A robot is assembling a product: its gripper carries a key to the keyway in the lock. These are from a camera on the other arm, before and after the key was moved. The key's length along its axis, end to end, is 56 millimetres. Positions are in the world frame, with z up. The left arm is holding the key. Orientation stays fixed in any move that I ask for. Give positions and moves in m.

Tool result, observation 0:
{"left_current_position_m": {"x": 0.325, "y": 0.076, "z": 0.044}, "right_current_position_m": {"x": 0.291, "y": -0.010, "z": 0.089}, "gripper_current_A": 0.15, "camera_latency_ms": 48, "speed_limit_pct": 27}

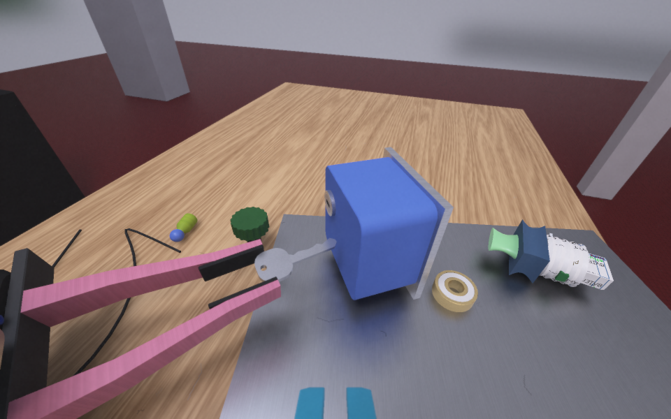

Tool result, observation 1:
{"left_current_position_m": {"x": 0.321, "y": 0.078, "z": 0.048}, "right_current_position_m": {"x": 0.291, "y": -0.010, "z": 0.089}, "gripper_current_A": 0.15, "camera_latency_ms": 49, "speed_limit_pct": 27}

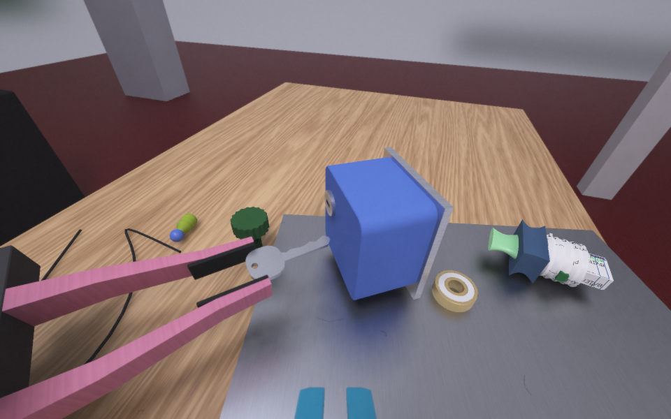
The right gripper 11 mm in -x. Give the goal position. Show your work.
Now at {"x": 0.291, "y": -0.010, "z": 0.089}
Move by {"x": -0.011, "y": 0.000, "z": 0.000}
x: 0.291 - 0.011 = 0.280
y: -0.010 + 0.000 = -0.010
z: 0.089 + 0.000 = 0.089
Answer: {"x": 0.280, "y": -0.010, "z": 0.089}
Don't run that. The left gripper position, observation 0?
{"x": 0.325, "y": 0.076, "z": 0.044}
